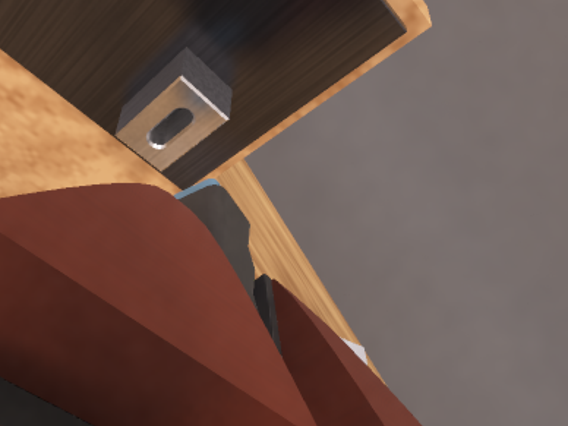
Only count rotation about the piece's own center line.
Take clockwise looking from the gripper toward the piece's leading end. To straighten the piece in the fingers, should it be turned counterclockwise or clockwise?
counterclockwise
